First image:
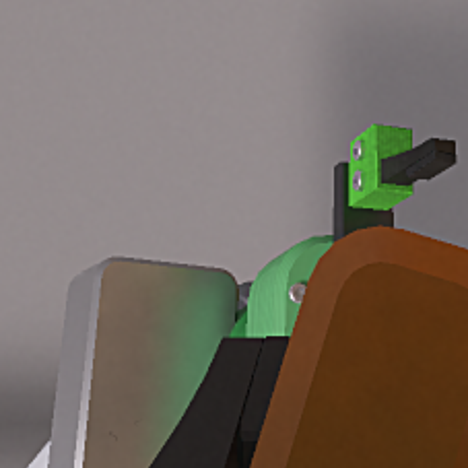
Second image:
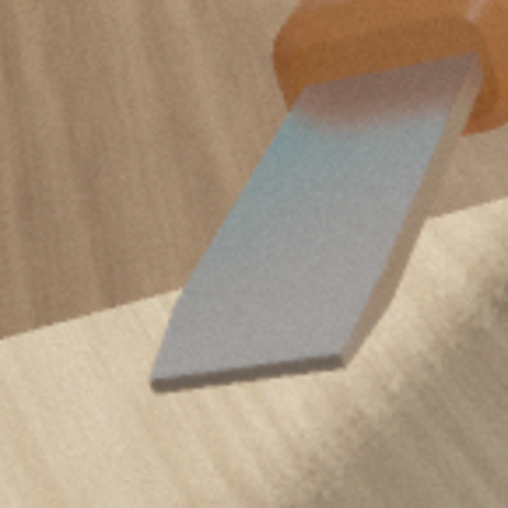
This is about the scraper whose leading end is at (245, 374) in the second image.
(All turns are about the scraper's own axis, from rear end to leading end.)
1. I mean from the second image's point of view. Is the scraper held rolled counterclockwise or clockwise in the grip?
Counterclockwise
